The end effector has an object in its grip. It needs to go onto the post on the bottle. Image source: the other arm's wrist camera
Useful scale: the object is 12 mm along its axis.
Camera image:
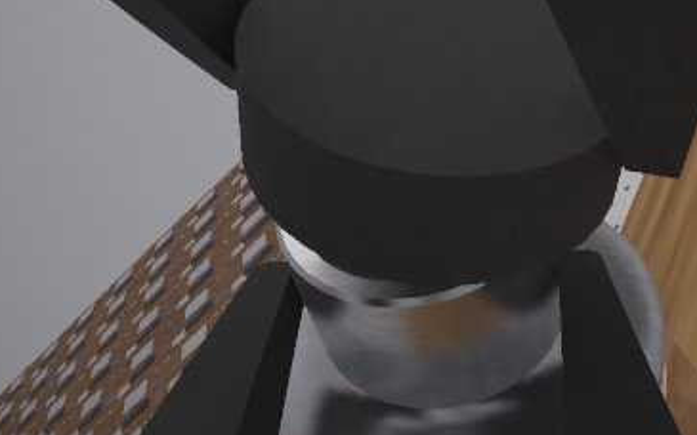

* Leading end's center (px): [431, 145]
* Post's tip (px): [410, 193]
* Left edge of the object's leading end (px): [241, 150]
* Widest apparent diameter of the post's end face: 270 px
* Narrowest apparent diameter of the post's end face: 186 px
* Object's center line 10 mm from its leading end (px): [439, 54]
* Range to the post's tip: 9.1 cm
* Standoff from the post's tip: 10.6 mm
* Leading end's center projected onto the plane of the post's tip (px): [449, 225]
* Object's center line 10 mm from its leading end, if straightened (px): [412, 56]

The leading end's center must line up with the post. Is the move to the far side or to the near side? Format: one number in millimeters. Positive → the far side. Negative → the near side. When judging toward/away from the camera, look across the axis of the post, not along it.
5.7

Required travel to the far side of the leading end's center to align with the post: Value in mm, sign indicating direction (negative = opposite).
5.7

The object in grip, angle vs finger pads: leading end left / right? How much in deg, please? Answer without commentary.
11° left
